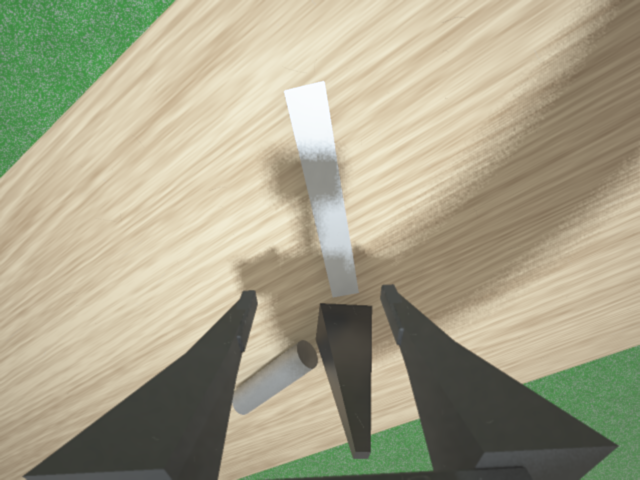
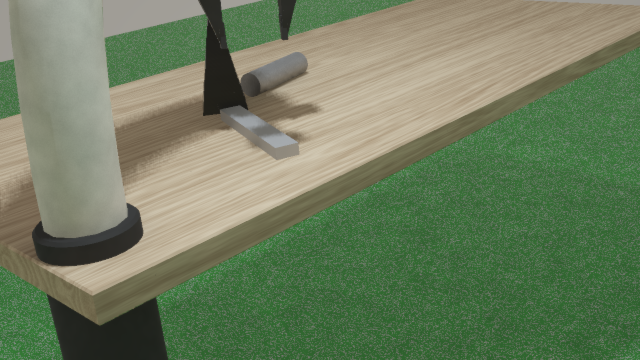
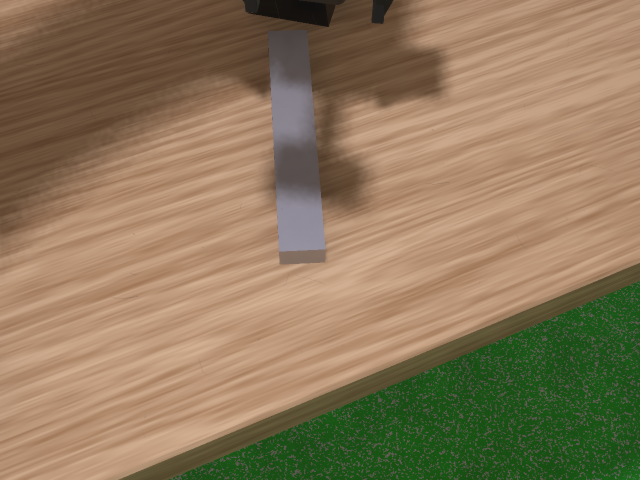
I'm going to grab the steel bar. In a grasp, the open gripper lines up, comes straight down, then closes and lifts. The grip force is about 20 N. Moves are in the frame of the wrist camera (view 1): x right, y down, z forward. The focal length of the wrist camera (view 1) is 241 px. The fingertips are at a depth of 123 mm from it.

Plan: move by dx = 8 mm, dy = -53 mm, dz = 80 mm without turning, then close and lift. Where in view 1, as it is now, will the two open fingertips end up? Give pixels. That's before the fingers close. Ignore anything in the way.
(291, 212) and (366, 209)

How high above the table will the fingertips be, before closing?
10 mm

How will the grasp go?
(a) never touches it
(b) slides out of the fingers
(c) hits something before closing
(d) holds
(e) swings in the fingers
d

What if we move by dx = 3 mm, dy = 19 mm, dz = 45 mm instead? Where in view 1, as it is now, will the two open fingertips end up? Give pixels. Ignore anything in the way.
(277, 308) and (367, 304)

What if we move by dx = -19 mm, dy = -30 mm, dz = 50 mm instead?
(249, 238) and (337, 235)

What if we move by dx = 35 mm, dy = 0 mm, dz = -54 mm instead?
(329, 342) and (548, 332)

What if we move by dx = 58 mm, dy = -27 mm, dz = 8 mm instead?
(366, 243) and (481, 238)

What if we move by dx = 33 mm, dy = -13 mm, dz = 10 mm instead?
(322, 269) and (435, 265)

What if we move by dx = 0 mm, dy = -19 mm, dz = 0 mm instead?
(257, 258) and (380, 254)

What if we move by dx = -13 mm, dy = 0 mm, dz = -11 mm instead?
(222, 302) and (358, 297)

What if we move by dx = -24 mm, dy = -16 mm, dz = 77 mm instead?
(252, 256) and (328, 253)
